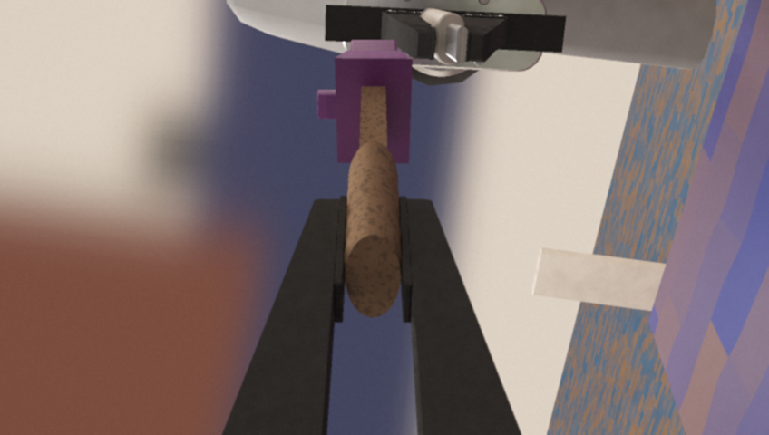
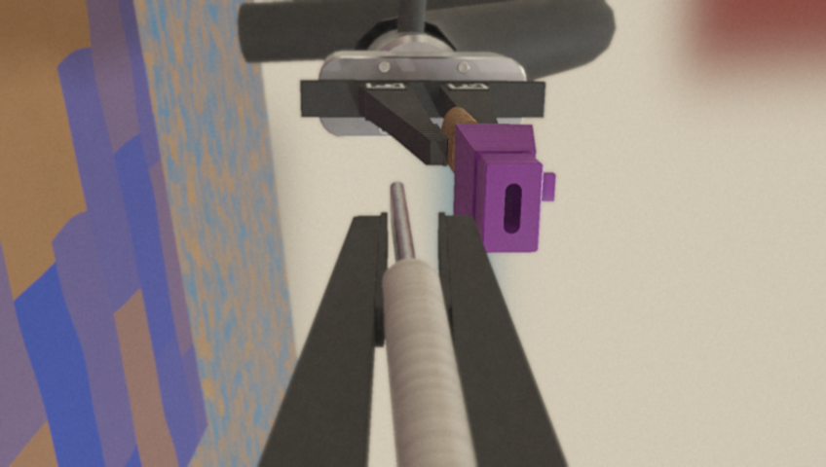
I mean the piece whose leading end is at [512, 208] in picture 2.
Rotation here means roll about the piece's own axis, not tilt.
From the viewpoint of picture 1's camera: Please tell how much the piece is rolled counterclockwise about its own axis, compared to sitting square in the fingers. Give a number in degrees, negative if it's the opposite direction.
0.0

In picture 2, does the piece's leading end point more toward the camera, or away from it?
Toward

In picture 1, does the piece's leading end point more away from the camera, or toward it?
Away
